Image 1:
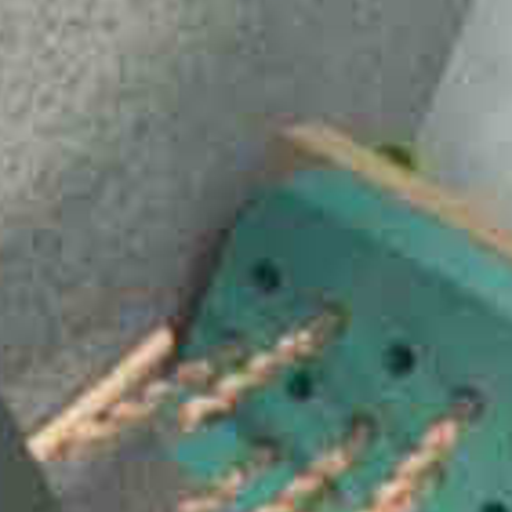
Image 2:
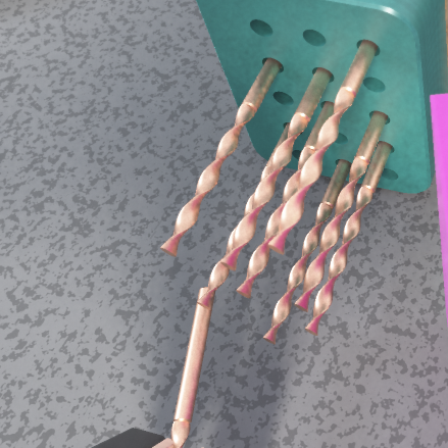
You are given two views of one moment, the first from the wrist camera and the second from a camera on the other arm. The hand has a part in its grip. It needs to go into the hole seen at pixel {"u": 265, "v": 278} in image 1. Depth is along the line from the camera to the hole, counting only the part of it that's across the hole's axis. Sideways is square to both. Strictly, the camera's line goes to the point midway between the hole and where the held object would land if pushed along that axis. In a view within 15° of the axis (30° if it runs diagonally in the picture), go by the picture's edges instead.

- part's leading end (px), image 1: (160, 337)
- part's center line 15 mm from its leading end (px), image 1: (81, 404)
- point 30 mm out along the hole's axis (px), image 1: (166, 332)
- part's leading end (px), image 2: (207, 289)
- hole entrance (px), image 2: (301, 155)
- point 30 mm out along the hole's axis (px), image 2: (251, 258)
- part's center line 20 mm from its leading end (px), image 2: (190, 380)
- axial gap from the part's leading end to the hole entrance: 41 mm
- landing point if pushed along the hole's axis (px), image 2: (280, 144)
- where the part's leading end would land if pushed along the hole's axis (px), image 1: (297, 260)
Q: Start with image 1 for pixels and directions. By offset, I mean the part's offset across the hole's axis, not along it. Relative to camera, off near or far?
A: Near
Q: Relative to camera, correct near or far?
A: Far
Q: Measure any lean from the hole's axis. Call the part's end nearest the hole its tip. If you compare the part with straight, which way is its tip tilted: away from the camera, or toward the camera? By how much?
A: Toward the camera, 14 degrees
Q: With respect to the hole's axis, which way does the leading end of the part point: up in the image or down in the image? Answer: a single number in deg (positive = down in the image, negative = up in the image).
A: -10
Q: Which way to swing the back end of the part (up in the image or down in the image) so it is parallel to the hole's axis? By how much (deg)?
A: 10° up
